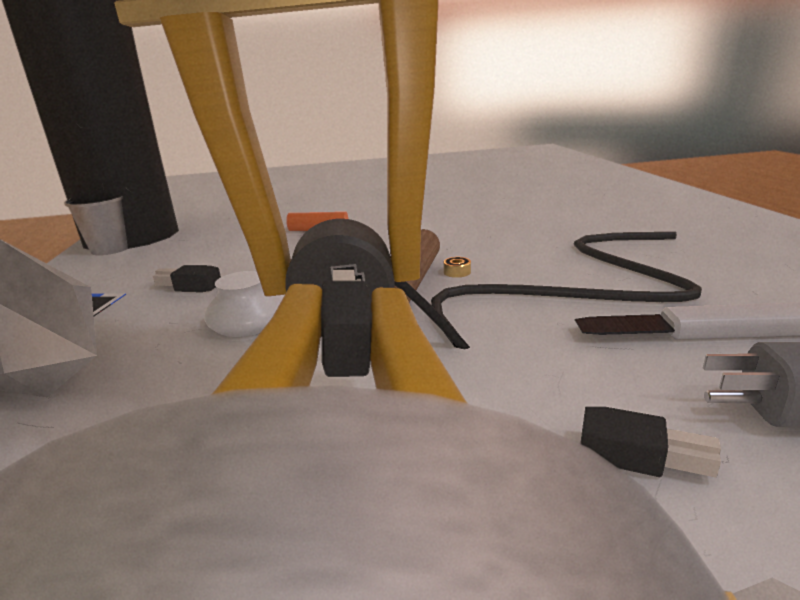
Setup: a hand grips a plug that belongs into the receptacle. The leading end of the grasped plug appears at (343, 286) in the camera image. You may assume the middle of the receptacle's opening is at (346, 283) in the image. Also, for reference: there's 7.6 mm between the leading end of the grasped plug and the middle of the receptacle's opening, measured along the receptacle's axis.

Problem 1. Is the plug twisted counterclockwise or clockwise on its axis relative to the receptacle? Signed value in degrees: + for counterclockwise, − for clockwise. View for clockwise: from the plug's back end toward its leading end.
-8
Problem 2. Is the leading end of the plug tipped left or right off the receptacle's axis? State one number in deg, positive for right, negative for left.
-3
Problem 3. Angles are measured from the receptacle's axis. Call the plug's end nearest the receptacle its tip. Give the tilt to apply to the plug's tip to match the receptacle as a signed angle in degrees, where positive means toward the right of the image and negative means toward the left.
+3°
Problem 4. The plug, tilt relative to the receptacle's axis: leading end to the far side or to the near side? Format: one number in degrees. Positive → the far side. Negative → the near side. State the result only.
1
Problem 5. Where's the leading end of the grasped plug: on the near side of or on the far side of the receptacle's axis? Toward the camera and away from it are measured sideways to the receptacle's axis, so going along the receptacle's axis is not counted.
near side
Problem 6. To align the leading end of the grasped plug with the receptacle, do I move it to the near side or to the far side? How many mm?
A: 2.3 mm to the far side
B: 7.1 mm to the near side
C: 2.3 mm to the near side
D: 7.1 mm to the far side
A
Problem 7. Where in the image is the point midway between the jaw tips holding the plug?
(346, 312)
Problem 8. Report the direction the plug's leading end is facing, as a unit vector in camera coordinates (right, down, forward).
[-0.12, -0.43, 0.90]
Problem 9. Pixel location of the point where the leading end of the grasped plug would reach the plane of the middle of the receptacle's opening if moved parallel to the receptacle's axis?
(344, 277)
